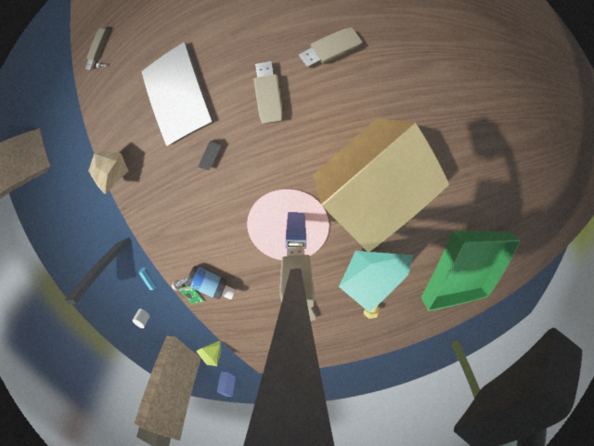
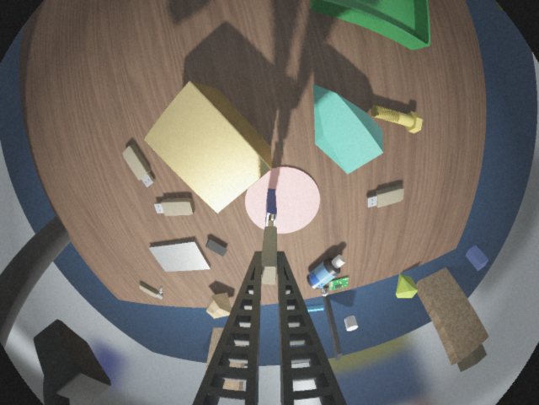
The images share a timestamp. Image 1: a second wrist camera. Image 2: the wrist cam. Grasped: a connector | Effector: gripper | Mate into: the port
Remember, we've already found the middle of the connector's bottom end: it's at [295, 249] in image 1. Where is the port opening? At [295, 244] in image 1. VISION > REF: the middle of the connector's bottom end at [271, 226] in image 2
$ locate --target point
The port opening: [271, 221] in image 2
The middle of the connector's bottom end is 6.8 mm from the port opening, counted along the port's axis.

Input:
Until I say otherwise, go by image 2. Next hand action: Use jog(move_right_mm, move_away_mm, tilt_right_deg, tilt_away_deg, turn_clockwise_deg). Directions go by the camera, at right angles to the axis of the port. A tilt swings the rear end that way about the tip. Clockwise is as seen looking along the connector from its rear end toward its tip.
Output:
jog(0.0, -0.1, 2, 2, 6)
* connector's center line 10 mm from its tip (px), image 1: [296, 258]
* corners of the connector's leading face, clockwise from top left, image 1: [286, 247], [304, 246], [304, 251], [287, 253]
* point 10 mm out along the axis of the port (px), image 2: [271, 228]
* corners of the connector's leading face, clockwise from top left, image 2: [268, 219], [274, 219], [274, 233], [268, 232]
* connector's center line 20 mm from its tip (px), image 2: [270, 243]
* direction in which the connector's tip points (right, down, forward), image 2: [0.03, -0.46, 0.89]
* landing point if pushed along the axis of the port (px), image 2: [271, 221]
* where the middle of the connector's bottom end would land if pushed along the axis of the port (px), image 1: [295, 244]
